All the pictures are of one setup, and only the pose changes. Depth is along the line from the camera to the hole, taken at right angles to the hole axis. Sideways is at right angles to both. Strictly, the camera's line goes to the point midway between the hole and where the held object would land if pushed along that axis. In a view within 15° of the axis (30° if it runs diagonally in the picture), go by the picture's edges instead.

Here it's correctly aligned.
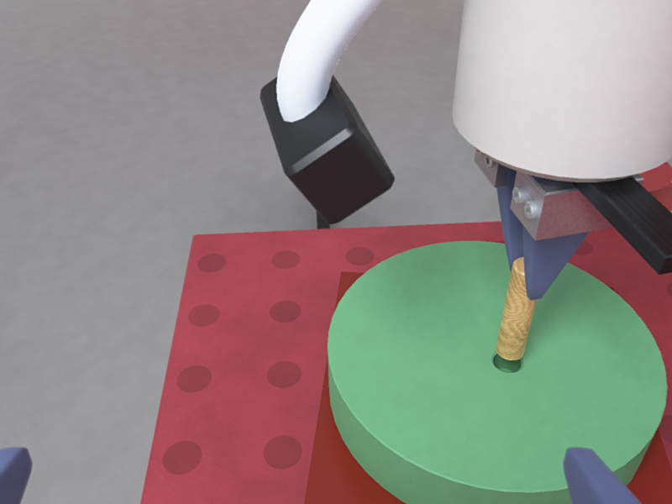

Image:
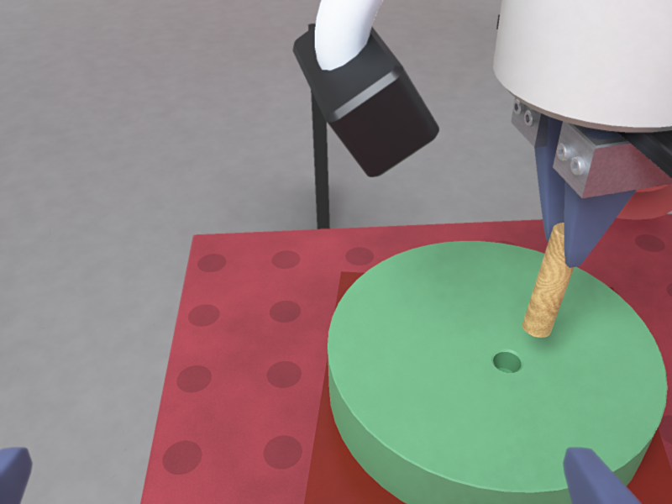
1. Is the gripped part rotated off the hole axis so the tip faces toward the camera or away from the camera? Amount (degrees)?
7° toward

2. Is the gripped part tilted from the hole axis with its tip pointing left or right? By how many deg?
4° left
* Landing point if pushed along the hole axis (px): (527, 364)
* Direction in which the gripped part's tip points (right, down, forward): [-0.08, 0.82, 0.56]

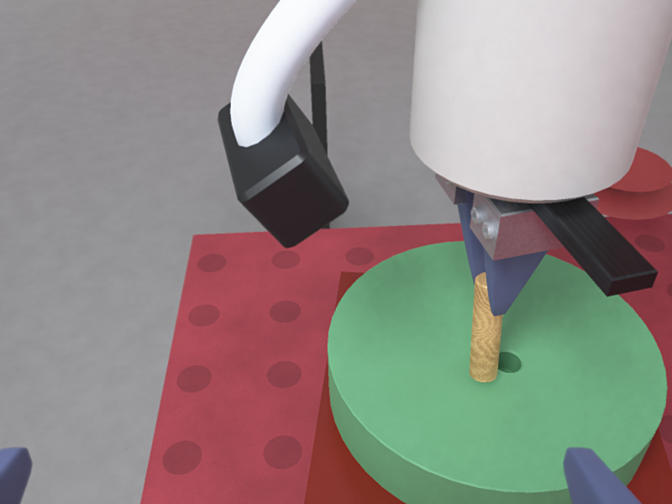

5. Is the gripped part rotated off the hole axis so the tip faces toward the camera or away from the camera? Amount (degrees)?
7° toward

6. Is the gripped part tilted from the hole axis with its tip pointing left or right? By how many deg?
5° right
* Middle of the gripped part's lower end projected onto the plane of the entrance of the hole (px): (482, 375)
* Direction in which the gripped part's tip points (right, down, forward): [0.06, 0.85, 0.52]

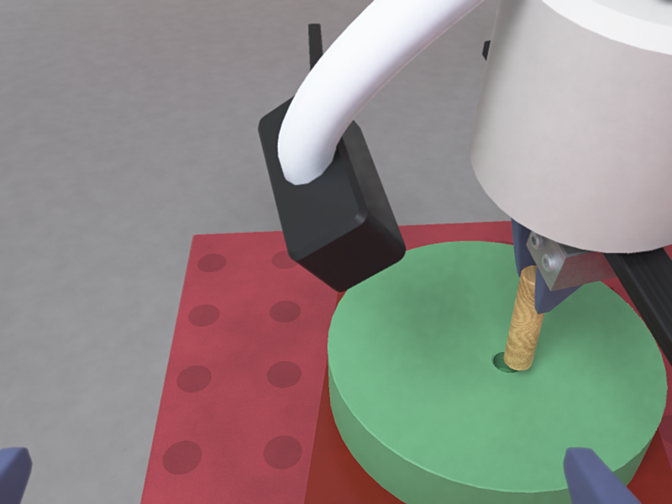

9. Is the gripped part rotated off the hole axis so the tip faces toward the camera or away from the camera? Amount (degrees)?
0°

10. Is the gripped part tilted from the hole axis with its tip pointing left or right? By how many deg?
0°
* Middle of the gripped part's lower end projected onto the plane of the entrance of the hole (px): (514, 372)
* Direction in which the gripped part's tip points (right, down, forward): [0.03, 0.77, 0.64]

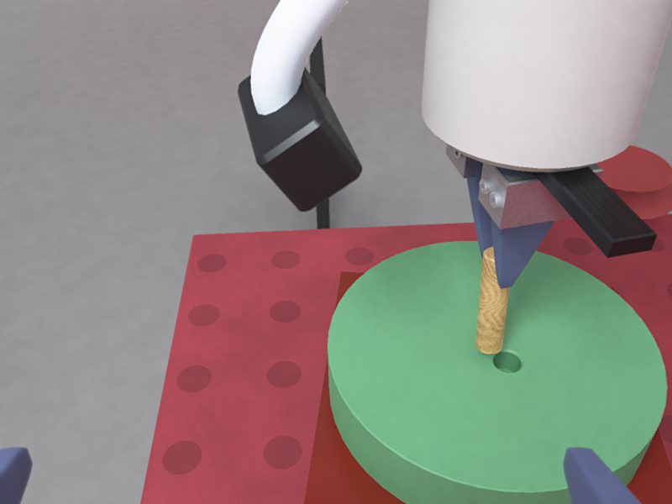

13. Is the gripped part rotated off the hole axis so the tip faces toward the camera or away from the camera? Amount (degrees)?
6° toward

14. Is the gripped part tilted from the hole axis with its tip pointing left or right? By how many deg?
4° right
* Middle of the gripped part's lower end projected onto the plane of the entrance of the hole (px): (487, 351)
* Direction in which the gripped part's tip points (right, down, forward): [0.05, 0.85, 0.53]
